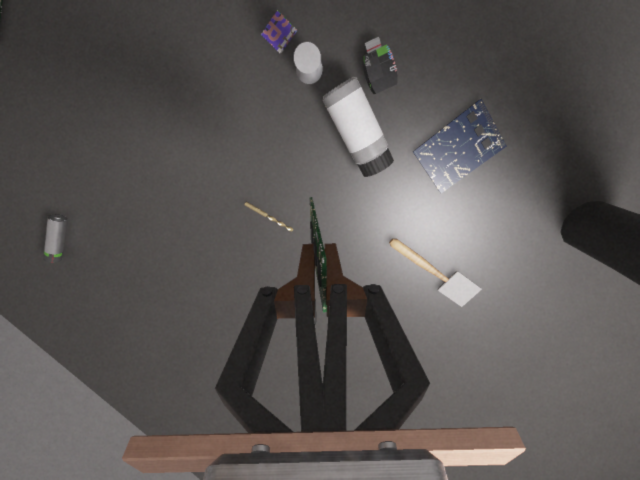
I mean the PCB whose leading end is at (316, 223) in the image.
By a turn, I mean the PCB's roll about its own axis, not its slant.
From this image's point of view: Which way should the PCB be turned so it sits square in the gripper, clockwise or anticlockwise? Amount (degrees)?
clockwise, 7°
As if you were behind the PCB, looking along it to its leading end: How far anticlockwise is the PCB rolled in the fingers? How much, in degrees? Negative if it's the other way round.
-7
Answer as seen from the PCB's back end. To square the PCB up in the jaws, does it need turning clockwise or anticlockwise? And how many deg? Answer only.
anticlockwise, 7°
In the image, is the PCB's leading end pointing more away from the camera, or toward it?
toward
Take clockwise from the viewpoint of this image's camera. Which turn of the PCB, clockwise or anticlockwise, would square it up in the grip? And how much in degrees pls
clockwise, 7°
